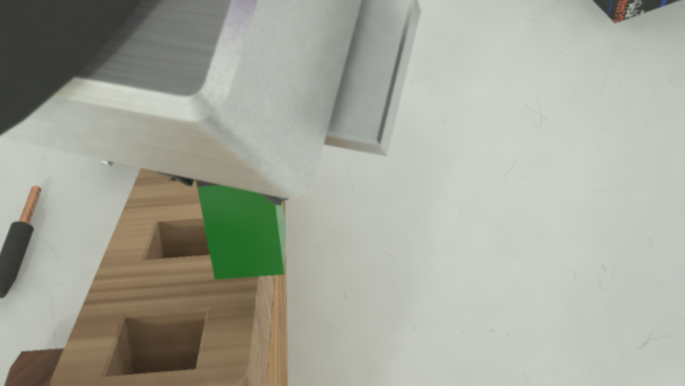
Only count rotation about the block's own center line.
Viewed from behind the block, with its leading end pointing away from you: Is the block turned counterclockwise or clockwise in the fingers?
counterclockwise
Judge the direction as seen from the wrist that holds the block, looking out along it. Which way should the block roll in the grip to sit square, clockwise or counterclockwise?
clockwise
